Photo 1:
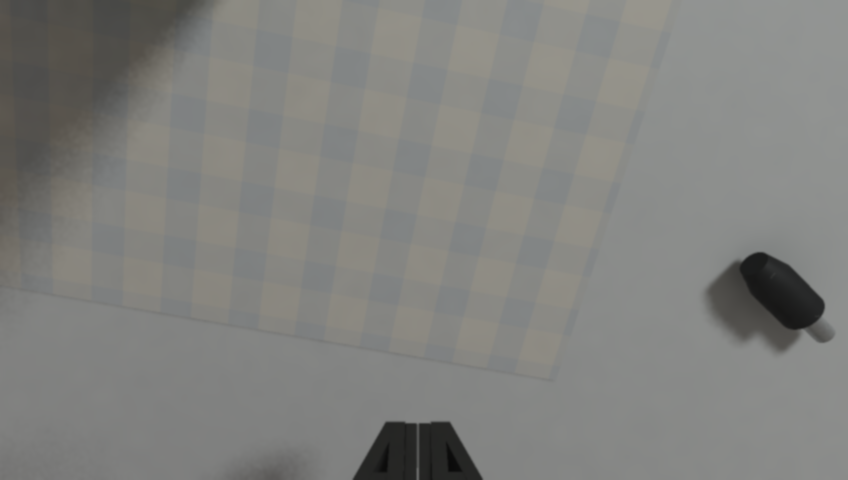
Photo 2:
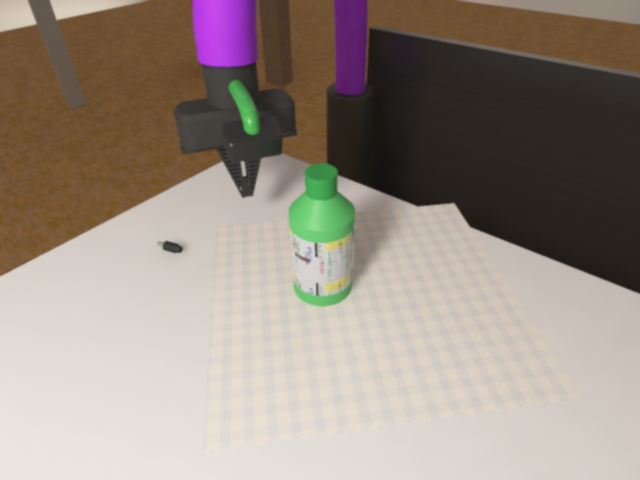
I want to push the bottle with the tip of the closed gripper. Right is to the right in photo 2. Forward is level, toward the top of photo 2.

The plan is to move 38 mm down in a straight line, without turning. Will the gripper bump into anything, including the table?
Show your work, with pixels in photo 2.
Path of the gripper's tip: [247, 195] to [250, 222]
Height above the table: 47 mm to 9 mm
Nothing is in the way.
Answer: No.
